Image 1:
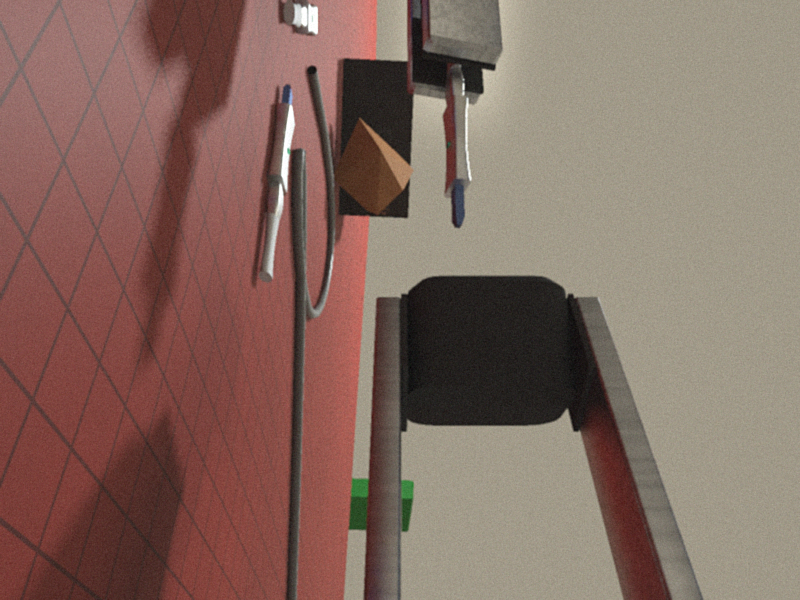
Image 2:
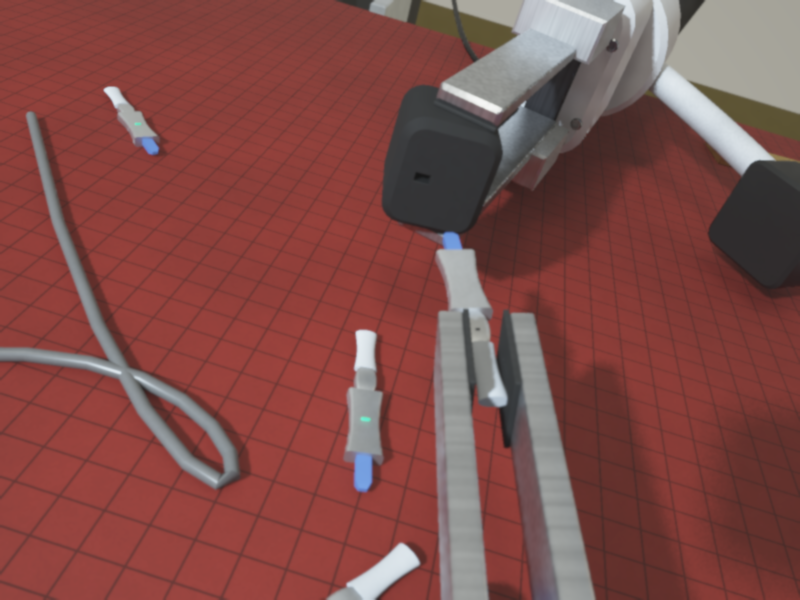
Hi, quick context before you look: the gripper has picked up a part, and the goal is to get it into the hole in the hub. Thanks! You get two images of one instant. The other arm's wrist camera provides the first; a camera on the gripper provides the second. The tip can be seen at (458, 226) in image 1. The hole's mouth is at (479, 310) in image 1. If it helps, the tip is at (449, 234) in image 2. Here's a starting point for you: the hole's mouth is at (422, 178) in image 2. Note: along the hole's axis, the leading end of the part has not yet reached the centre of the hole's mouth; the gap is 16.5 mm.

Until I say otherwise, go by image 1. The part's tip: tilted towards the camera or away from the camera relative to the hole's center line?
Away
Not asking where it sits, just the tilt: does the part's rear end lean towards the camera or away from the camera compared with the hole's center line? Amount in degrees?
Towards, 7°
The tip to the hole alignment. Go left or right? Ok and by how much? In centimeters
Right, 0.37 cm
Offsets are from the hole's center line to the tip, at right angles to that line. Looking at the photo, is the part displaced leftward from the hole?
Yes
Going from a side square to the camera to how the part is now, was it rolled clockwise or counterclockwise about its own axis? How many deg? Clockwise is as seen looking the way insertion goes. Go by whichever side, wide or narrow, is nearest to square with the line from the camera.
Can't tell exactly from this view: somewhere between 7° clockwise and 22° counterclockwise. I'd look again from closer, or from another side.
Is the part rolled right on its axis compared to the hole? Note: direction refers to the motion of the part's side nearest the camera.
Yes
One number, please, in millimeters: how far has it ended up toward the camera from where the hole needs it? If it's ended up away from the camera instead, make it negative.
+8.6 mm
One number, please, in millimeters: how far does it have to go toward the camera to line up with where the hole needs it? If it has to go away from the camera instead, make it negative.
-8.6 mm
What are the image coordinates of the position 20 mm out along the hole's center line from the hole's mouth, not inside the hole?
(475, 231)
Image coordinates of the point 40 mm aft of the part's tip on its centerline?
(453, 72)
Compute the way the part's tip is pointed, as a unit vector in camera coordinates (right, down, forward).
[0.00, 0.95, -0.32]
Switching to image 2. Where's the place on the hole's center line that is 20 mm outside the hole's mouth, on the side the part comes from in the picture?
(423, 219)
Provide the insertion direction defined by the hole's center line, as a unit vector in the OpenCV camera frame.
[0.01, -0.62, 0.78]
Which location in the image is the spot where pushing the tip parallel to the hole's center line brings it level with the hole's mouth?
(446, 200)
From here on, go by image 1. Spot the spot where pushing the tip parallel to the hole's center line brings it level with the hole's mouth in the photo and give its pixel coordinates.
(461, 294)
